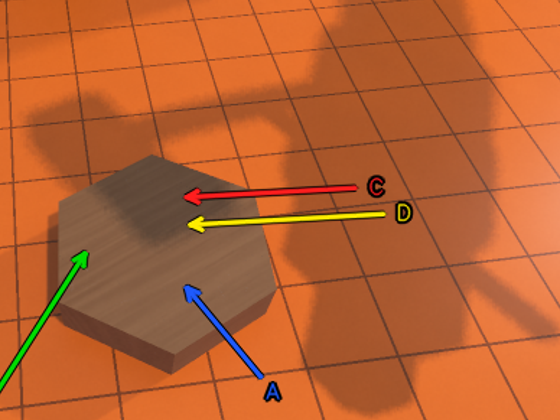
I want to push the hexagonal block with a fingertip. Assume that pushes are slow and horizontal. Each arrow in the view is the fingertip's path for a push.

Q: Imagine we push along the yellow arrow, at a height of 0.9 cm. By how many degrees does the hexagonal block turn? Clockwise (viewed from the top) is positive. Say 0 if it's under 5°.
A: -24

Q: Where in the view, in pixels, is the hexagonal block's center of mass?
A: [160, 257]
